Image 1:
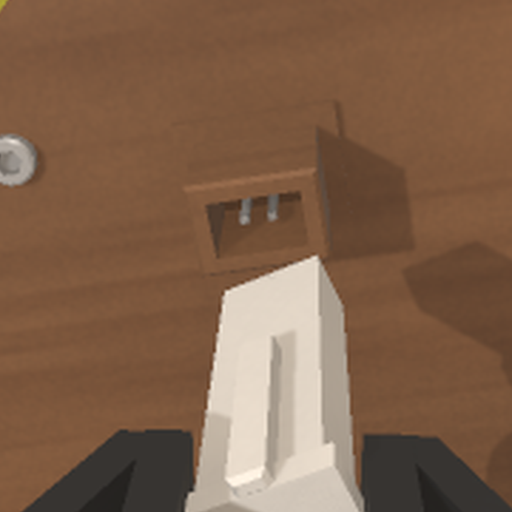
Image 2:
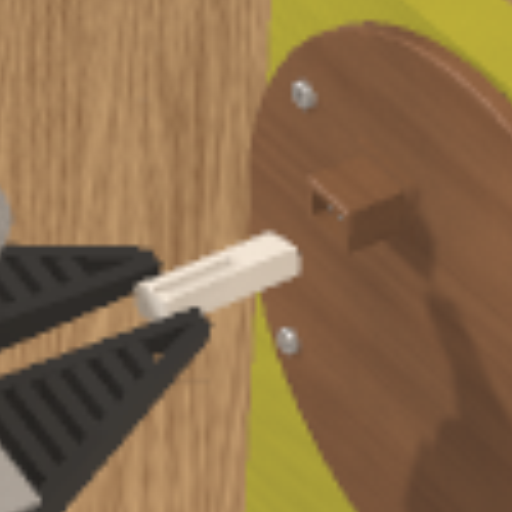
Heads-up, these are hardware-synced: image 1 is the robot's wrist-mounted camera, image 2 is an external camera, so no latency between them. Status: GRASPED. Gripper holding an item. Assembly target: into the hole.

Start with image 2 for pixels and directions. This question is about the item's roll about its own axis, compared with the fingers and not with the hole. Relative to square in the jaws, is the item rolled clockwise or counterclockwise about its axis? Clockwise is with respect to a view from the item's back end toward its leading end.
counterclockwise
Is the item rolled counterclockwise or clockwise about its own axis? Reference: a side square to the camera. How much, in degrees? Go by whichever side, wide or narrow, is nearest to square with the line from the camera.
Can't tell exactly from this view: probably between 68° clockwise and 19° clockwise. A closer look or another angle would help.
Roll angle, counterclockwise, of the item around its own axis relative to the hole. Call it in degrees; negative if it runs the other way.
+15
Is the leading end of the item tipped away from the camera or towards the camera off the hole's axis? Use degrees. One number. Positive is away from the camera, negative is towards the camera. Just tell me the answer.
0
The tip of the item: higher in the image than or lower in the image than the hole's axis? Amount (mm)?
lower, 3 mm
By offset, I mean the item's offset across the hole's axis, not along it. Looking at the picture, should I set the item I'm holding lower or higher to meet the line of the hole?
higher
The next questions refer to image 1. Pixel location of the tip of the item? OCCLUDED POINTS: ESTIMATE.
(284, 297)
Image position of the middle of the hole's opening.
(257, 225)
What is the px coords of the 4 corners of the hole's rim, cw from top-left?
(205, 204), (300, 190), (309, 245), (216, 258)
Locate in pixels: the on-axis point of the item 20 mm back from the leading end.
(277, 457)
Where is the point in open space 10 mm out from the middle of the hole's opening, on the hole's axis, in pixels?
(252, 278)
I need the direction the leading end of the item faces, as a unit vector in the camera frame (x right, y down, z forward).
[0.02, -0.41, 0.91]
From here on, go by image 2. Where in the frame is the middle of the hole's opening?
(326, 215)
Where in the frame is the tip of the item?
(286, 252)
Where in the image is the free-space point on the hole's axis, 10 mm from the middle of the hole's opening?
(276, 235)
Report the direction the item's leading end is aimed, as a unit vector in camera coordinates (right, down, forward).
[0.75, -0.33, 0.57]
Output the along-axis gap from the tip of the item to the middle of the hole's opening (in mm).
9 mm
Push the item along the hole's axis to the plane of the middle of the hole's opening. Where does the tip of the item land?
(333, 233)
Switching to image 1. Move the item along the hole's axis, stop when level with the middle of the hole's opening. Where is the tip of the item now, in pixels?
(286, 245)
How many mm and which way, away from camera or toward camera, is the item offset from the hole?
2 mm away from the camera.
